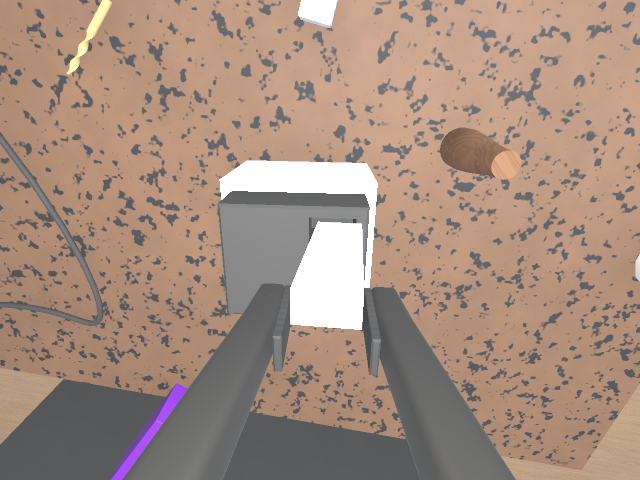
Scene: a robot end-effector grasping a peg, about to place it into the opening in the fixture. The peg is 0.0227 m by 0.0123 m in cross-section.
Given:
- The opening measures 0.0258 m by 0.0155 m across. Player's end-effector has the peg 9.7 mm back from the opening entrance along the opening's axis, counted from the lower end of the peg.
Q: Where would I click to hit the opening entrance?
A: x=332, y=231

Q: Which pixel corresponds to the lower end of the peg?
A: x=339, y=233

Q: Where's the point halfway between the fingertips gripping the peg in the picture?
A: x=327, y=300

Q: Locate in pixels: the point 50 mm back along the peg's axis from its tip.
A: x=332, y=271

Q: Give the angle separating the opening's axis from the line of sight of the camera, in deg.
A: 20.0°

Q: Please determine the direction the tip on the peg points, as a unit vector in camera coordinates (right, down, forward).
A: [0.10, -0.31, 0.94]

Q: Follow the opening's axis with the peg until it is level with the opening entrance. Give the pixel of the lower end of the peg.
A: x=339, y=227

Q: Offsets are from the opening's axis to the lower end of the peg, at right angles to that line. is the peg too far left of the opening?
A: no

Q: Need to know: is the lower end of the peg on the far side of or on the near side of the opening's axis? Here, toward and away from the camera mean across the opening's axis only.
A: near side

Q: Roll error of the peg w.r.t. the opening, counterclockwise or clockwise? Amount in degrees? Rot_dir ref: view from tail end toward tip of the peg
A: 0.0°

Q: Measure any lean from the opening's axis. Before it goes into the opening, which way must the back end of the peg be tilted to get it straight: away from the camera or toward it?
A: The back end must be tilted 3.2° away from the camera.

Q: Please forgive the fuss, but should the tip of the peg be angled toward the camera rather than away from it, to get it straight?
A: Yes

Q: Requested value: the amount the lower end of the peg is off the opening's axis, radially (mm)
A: 4 mm
